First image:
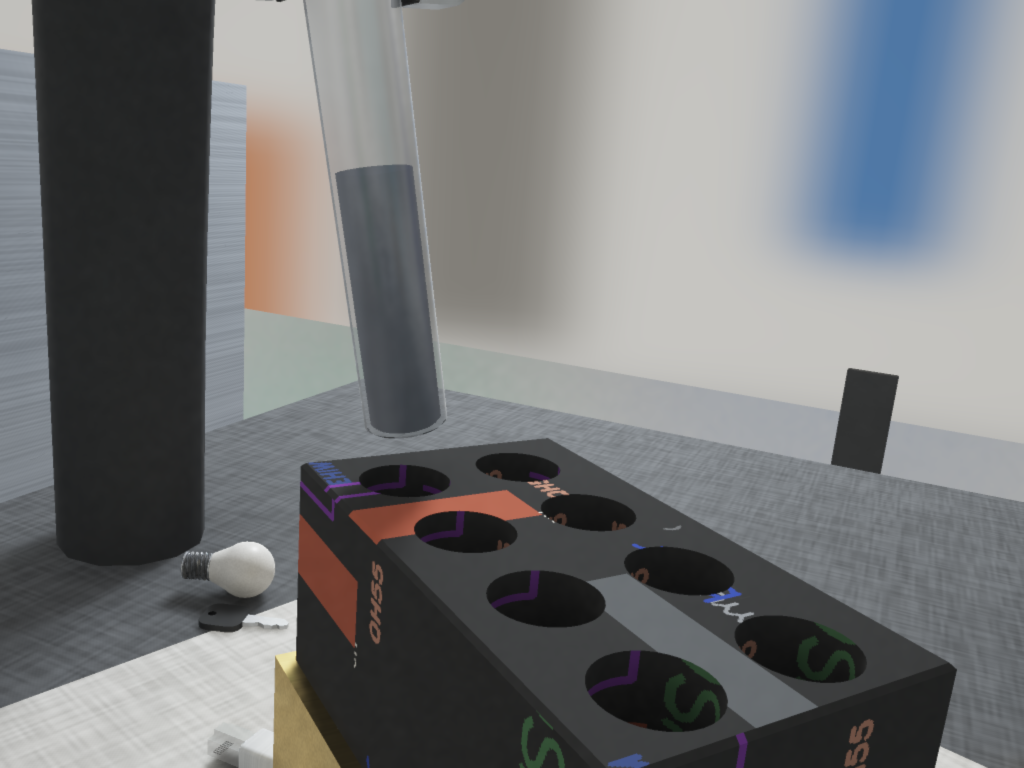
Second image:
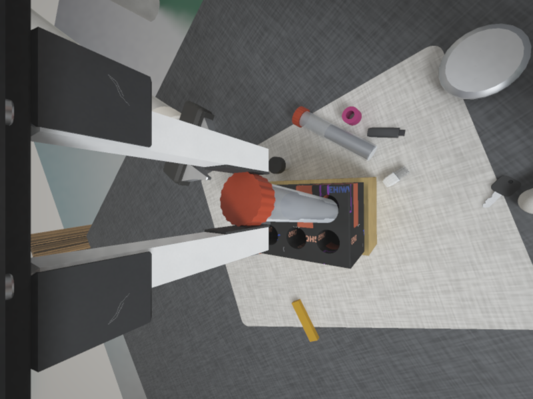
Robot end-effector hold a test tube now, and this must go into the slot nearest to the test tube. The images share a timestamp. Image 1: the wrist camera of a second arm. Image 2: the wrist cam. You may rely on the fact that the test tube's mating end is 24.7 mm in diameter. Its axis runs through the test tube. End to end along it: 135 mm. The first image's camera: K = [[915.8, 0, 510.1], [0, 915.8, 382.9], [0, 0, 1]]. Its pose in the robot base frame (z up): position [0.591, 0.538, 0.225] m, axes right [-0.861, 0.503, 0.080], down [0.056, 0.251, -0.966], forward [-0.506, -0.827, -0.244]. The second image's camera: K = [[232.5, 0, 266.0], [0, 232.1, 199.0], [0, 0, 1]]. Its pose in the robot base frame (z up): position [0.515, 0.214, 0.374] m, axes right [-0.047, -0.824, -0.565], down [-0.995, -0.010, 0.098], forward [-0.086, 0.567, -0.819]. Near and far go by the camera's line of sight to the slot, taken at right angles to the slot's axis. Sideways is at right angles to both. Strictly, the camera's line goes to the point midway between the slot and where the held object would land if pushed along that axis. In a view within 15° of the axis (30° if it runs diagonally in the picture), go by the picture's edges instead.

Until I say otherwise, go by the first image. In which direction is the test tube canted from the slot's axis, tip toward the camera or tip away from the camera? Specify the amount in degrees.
5° away

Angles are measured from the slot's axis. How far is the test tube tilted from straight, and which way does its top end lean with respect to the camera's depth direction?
5 degrees, top end toward the camera

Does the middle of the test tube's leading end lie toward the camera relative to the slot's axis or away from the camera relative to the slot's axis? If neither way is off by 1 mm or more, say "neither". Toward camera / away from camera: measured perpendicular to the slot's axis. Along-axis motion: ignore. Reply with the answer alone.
away

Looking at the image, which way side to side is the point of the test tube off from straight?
Right

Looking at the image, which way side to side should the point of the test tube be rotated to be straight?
Left

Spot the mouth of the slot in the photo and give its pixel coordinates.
x=405, y=480

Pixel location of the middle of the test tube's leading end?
x=406, y=423

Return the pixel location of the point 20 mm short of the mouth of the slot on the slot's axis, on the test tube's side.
x=408, y=415

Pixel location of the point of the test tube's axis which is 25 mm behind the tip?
x=396, y=344

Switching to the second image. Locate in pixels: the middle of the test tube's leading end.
x=326, y=210

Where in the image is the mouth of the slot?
x=326, y=206

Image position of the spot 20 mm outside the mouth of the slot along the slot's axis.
x=319, y=209

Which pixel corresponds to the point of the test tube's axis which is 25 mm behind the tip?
x=317, y=209

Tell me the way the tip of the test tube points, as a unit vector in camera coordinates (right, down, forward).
[0.57, 0.09, 0.82]

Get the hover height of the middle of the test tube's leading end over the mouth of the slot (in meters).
0.0158

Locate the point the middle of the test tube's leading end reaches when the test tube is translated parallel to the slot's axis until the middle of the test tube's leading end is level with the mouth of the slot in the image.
x=331, y=208

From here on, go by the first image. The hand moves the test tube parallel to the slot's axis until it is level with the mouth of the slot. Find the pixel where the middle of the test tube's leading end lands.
x=403, y=473

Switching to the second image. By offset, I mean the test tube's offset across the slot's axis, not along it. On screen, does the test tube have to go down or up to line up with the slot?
Up
